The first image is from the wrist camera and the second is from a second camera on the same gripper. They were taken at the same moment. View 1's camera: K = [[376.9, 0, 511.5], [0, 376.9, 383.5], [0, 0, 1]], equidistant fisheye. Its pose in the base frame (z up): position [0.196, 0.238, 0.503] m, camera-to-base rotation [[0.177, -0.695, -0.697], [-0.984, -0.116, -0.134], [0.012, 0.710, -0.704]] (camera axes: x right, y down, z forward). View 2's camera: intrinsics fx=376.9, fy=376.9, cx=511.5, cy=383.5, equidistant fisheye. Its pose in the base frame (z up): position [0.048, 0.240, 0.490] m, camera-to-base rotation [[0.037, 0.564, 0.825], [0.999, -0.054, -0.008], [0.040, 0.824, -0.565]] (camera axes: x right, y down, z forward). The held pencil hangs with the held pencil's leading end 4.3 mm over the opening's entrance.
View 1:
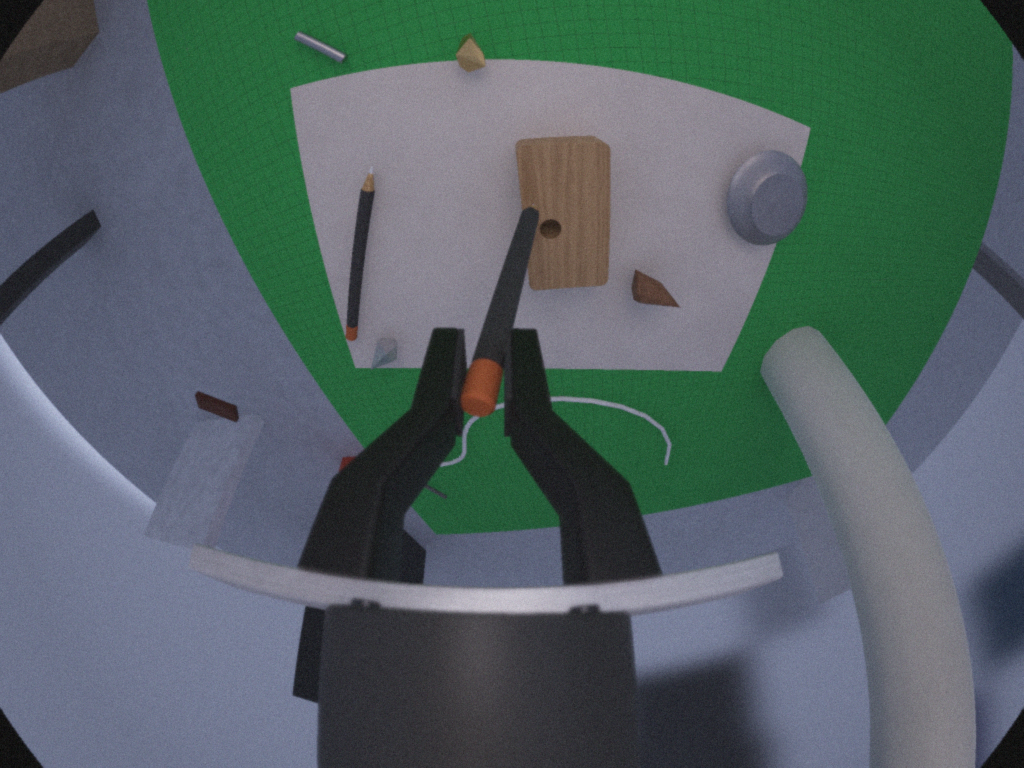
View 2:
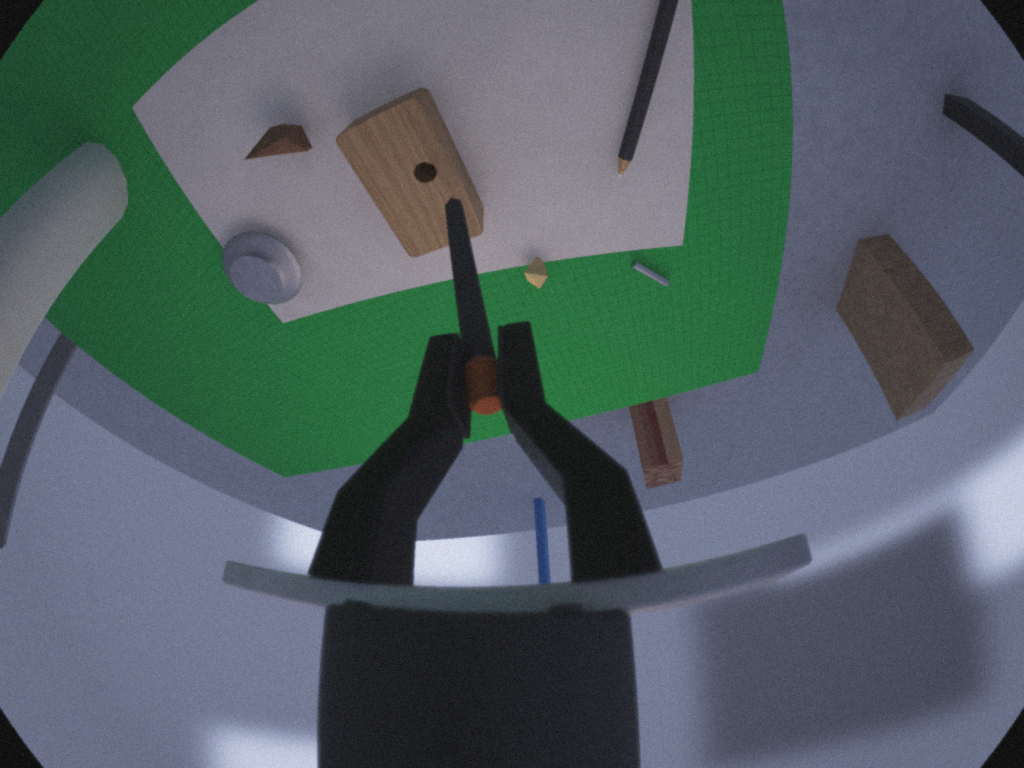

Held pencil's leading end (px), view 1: (533, 204)

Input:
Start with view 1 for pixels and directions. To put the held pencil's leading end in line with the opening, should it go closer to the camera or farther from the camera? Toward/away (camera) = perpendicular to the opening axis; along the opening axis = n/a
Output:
Farther

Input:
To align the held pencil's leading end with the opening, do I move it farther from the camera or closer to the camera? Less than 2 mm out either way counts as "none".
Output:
Farther

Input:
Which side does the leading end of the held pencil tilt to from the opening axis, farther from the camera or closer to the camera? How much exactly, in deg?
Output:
0 degrees

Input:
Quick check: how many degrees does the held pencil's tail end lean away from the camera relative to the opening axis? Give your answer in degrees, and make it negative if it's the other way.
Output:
0
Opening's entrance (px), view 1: (550, 229)
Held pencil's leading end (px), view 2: (452, 195)
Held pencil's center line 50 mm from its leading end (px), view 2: (459, 239)
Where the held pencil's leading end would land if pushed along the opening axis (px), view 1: (533, 202)
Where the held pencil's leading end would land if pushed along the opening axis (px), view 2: (453, 192)
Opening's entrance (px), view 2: (425, 172)

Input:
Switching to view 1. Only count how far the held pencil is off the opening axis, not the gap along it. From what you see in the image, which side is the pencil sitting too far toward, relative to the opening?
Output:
The left
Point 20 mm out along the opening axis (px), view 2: (419, 189)
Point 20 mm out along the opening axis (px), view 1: (554, 243)
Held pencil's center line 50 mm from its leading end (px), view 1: (521, 247)

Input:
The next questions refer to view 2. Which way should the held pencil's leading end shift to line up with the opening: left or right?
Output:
Left
